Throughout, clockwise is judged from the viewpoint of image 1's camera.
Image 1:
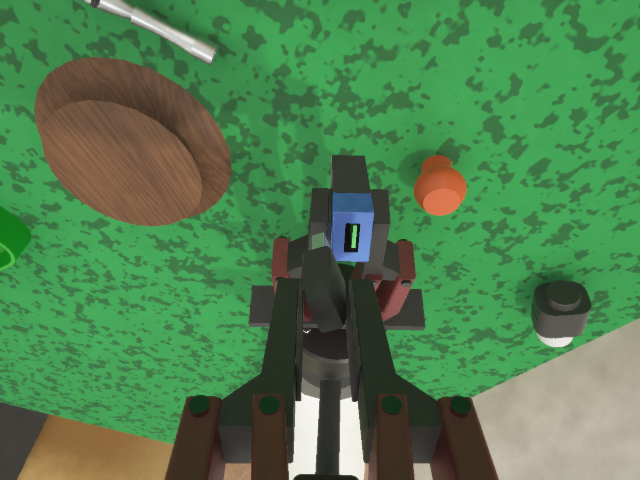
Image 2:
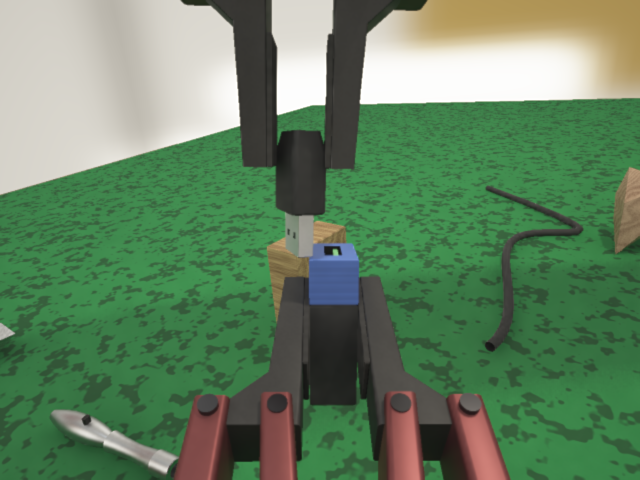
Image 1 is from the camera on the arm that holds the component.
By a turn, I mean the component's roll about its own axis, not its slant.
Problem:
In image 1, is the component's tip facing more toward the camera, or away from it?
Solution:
away
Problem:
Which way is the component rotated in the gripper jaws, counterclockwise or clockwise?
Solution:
counterclockwise
